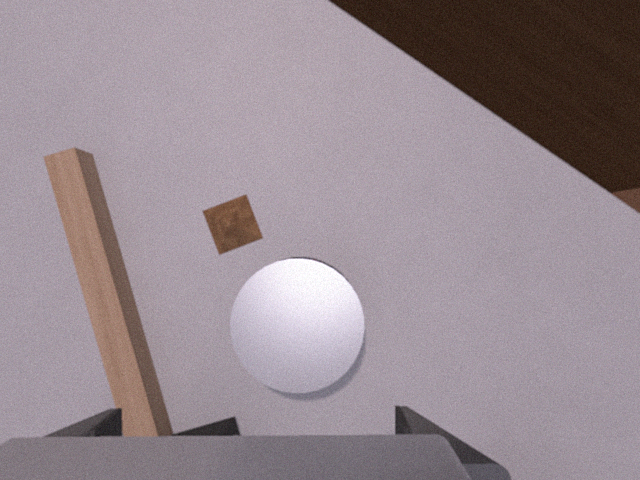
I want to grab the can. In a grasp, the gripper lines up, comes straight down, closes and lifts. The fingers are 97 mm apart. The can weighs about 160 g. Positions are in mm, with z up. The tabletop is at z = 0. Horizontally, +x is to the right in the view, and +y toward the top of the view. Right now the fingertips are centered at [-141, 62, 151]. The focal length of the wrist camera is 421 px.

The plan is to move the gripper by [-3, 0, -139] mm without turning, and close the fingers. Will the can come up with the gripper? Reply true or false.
false

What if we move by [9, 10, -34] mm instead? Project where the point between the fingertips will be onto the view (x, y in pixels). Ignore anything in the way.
[291, 369]

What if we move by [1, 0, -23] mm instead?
[269, 403]
